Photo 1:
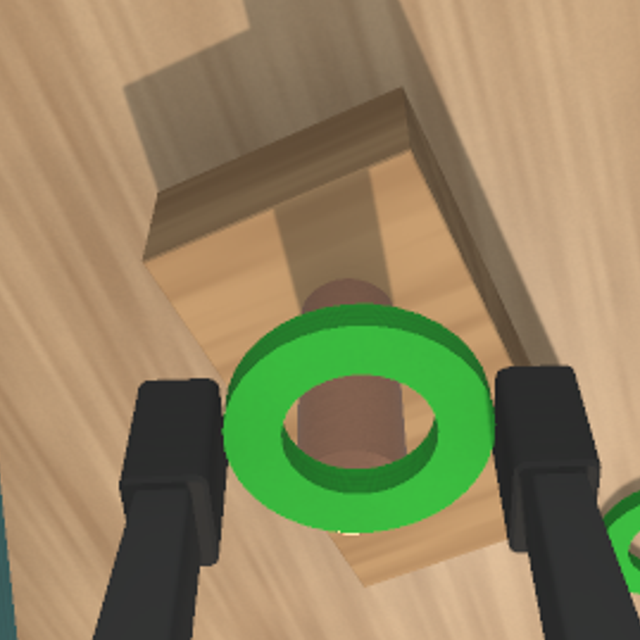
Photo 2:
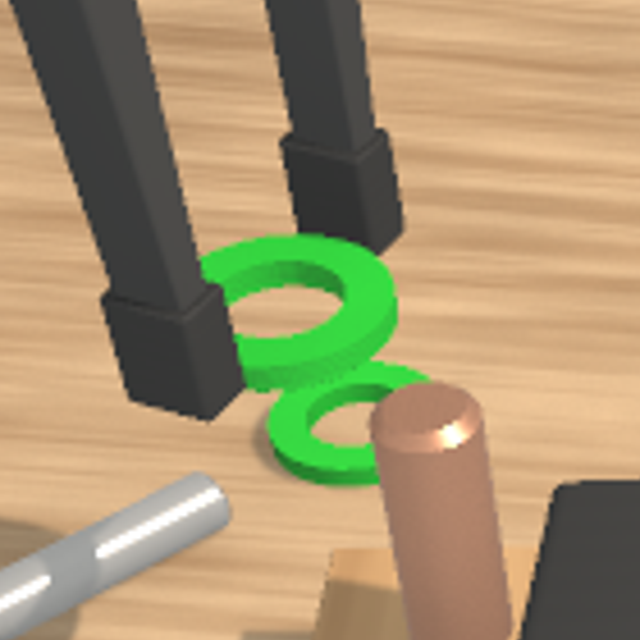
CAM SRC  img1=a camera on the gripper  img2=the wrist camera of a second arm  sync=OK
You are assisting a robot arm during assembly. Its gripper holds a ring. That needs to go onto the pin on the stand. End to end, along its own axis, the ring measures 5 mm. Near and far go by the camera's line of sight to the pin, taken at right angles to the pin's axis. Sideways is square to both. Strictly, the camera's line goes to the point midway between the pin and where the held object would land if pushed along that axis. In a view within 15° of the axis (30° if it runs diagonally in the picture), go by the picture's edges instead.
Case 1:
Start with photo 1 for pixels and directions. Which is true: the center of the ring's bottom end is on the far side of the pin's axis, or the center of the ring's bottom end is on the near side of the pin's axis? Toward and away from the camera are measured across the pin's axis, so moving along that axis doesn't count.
near side
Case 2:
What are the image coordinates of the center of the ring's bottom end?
(358, 412)
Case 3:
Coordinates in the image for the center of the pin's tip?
(352, 503)
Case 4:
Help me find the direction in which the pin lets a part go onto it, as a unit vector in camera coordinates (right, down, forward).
[-0.04, -0.62, 0.78]
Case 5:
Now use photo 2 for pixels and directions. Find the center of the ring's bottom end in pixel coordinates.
(283, 324)
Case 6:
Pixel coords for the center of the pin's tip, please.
(423, 407)
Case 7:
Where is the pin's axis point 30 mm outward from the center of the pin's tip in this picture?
(394, 237)
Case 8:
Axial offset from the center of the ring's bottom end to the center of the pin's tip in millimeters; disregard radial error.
8 mm
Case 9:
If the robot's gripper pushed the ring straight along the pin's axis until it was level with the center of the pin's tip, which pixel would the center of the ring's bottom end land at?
(292, 365)
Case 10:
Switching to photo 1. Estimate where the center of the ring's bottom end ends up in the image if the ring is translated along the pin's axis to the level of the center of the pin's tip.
(357, 374)
